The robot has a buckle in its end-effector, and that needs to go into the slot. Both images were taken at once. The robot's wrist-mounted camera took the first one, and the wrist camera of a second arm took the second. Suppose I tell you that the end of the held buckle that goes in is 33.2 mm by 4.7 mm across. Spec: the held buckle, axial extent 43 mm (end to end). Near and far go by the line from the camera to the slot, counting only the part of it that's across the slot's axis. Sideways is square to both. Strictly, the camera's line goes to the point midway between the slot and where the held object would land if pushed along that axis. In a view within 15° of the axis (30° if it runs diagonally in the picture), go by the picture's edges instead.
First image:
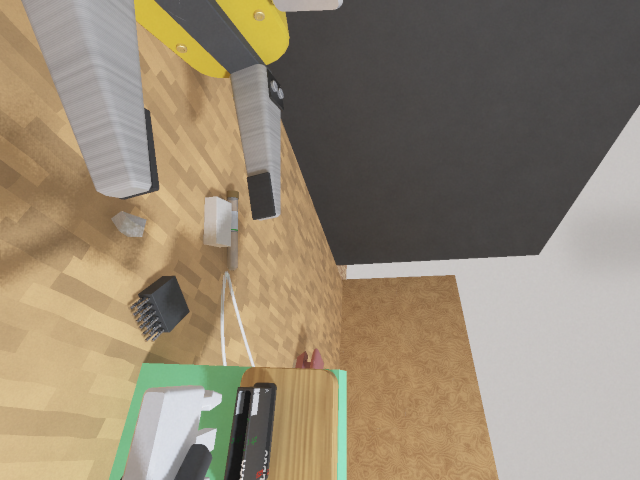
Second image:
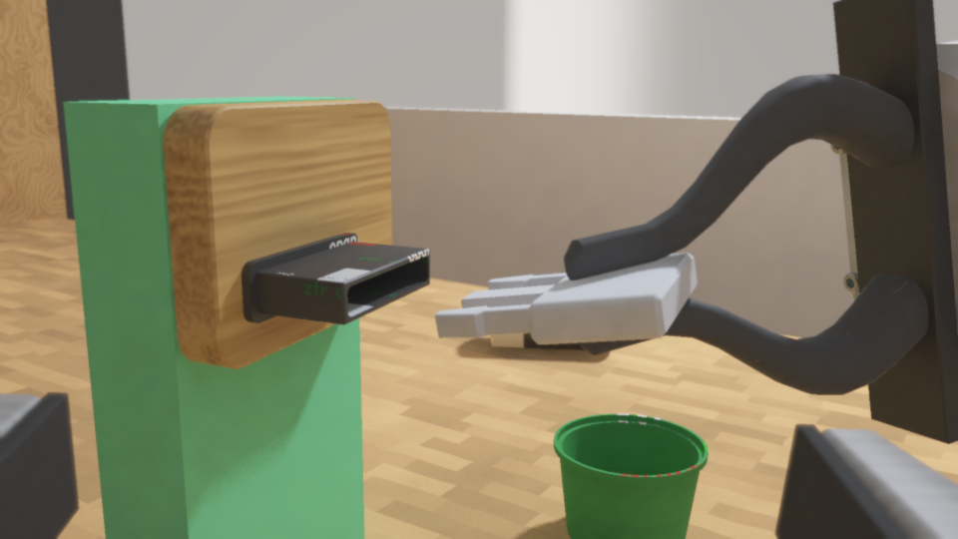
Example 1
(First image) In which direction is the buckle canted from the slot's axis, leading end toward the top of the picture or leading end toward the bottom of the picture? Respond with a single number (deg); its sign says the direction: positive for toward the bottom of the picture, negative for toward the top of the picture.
-4

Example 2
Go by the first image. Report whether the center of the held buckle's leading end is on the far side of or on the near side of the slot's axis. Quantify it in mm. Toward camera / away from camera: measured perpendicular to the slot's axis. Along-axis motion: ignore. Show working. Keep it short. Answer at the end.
The first image: leading end at (209, 438), slot at (238, 435)
The second image: leading end at (467, 306), slot at (391, 283)
Let g be the gap along the axis, d the offset away from the first image's camera, and s the offset downward in the first image
s ≈ -2.2 mm
In the first image it looks 10.4 mm out along the axis: 0.48 g + 0.88 d + 0.01 s = 10.4
In the second image it looks 15.7 mm out along the axis: 0.88 g + 0.26 d + 0.4 s = 15.7
Solving: g = 18.3 mm, d = 1.9 mm
Answer: 1.9 mm to the far side

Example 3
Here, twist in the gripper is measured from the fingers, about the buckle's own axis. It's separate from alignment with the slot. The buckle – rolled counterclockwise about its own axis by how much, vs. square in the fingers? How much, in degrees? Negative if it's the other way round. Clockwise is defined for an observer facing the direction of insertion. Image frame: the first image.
0

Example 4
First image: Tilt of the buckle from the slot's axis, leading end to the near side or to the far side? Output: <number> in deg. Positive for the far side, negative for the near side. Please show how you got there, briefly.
Leading end at (209, 438)
30 mm back along its center line: (165, 459)
If it were straight, that would be at (148, 455)
The difference has a component of 15.9 px to the near side
At about 3.23 px/mm, that's 15.9 / 3.23 = 4.9 mm
Its rear end leans asin(4.9 / 30) = 9° that way, so its leading end points to the far side
Answer: 9
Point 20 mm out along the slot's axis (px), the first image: (212, 444)
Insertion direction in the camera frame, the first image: [0.24, 0.43, 0.87]
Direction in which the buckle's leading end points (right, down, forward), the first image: [0.06, 0.42, 0.90]
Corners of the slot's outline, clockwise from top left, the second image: (347, 287), (428, 254), (428, 280), (348, 318)
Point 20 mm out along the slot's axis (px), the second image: (478, 293)
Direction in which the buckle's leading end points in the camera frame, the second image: [-0.91, 0.08, 0.40]
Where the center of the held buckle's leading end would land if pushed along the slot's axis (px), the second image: (388, 297)
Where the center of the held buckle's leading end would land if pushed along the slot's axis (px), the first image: (234, 431)
